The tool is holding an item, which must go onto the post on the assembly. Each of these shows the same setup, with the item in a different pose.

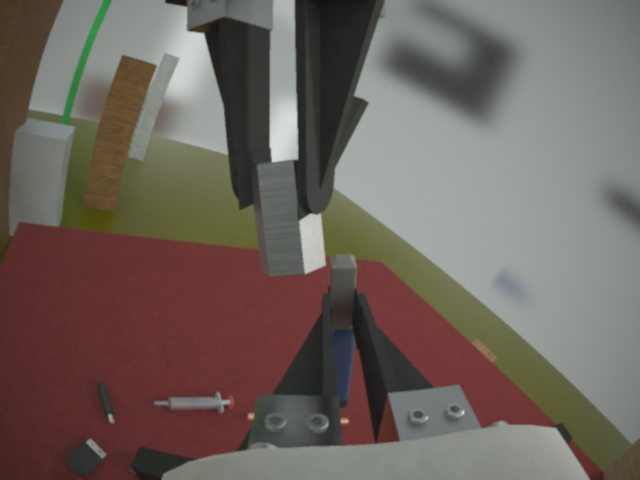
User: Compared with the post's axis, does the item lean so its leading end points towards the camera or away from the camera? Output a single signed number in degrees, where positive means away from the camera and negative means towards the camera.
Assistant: -17
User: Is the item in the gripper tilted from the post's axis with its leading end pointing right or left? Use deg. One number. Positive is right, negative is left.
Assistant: 6
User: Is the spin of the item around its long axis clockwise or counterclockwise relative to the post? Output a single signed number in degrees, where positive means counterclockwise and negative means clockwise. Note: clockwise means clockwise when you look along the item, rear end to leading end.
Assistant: -5
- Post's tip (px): (343, 257)
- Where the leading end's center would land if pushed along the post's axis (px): (293, 276)
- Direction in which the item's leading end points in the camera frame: [0.10, 0.98, 0.16]

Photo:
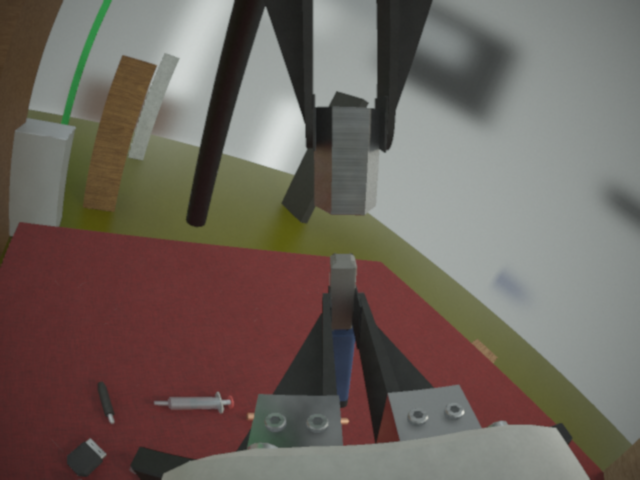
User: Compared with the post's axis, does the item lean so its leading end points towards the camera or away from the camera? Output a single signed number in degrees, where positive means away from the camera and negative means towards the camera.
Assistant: 0
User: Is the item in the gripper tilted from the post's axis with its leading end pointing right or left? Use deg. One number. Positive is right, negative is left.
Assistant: 0
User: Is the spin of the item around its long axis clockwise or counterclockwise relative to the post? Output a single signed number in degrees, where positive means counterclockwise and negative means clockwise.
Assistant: 0
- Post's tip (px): (343, 257)
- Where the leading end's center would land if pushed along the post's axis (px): (343, 257)
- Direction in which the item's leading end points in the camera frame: [0.00, 0.90, 0.44]

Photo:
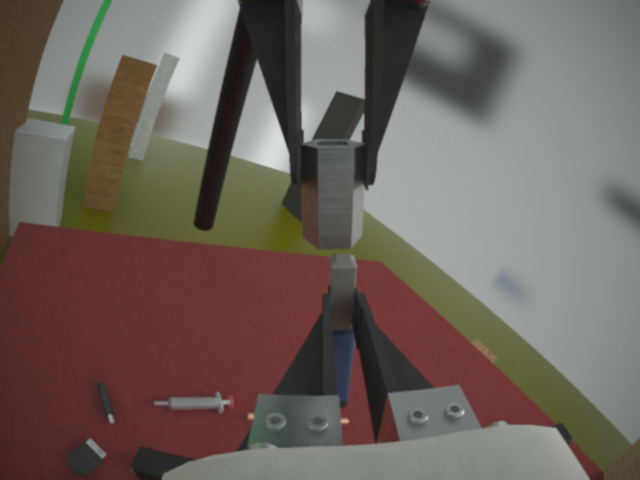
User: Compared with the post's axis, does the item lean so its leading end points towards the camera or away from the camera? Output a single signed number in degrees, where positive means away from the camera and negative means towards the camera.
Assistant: 2
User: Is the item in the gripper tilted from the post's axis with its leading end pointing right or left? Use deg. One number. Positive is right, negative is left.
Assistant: 1
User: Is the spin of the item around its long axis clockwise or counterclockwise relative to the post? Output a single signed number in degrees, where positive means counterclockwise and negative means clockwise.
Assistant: 3
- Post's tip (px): (343, 257)
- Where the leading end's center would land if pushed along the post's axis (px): (332, 257)
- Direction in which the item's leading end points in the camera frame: [0.01, 0.88, 0.47]

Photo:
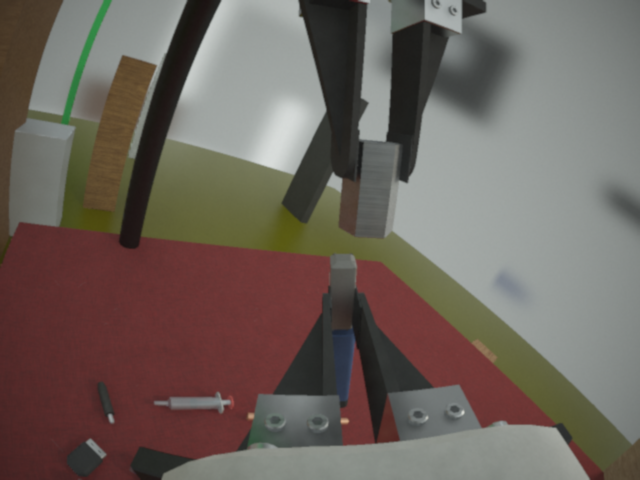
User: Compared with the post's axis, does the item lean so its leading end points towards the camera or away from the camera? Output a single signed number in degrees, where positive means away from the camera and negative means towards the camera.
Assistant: -3
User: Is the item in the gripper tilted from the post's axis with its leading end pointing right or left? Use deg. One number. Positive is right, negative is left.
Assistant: -3
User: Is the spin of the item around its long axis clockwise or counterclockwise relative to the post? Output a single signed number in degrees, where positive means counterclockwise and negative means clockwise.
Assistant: 0
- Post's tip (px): (343, 257)
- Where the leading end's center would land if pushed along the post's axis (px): (364, 248)
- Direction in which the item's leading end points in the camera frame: [-0.05, 0.92, 0.39]

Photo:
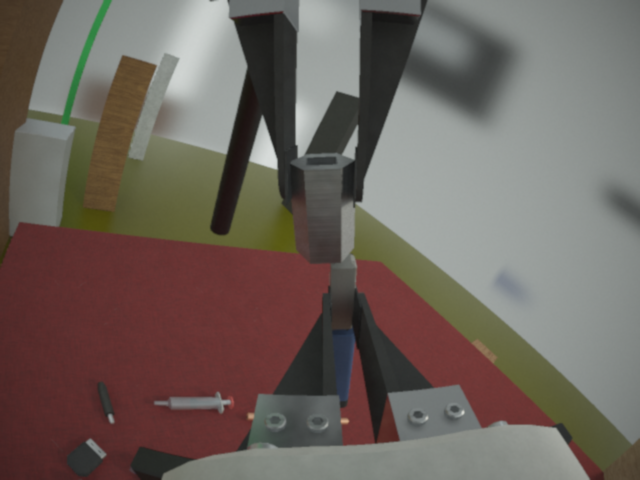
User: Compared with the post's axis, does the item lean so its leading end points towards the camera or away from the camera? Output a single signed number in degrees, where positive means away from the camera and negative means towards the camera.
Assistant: 6
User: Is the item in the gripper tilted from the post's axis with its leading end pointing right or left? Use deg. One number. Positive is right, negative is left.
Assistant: 2
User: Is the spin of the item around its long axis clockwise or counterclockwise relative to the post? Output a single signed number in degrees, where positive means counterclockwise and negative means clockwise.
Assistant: 0
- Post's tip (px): (343, 257)
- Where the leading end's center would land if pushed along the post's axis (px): (325, 256)
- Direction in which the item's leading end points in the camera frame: [0.04, 0.85, 0.53]

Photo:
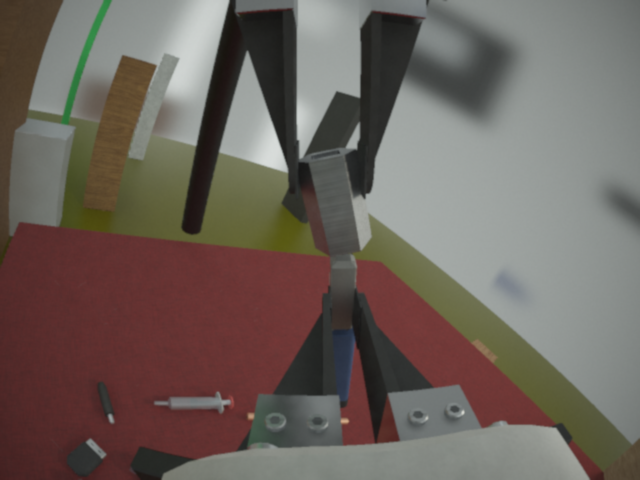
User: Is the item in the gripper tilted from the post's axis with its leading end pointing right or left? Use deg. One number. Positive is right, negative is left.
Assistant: 12
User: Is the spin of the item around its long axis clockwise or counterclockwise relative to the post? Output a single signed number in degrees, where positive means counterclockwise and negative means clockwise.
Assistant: 0
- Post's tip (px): (343, 257)
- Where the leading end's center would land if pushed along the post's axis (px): (343, 254)
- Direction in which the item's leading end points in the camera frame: [0.21, 0.88, 0.42]

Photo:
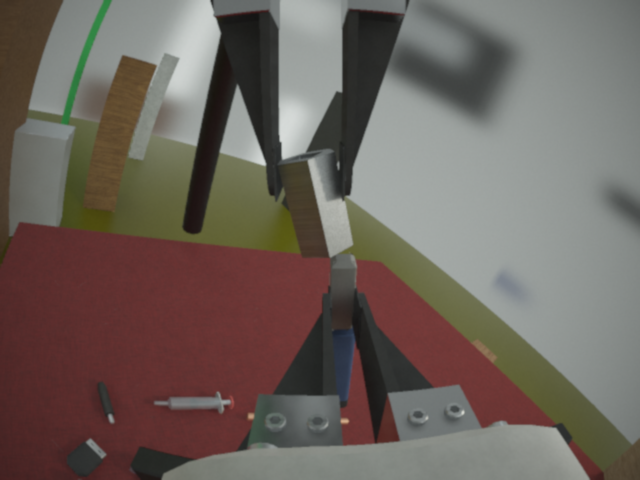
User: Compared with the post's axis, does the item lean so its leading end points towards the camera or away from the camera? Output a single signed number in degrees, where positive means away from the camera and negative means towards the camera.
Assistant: 0
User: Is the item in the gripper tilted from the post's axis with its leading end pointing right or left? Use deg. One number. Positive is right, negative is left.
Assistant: 12
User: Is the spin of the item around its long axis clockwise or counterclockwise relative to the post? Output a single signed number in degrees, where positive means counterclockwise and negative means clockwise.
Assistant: -23
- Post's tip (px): (343, 257)
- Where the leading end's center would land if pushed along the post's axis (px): (325, 255)
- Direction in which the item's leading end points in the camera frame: [0.21, 0.89, 0.41]

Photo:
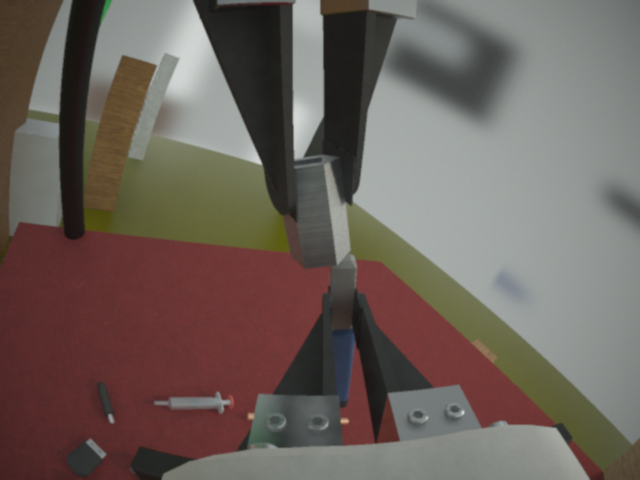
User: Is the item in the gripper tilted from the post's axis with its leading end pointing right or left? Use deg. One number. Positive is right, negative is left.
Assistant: 8
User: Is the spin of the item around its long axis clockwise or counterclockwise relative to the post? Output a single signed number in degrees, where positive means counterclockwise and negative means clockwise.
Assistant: 0
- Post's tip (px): (343, 257)
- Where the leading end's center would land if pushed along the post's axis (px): (320, 261)
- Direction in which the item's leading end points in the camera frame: [0.14, 0.89, 0.43]
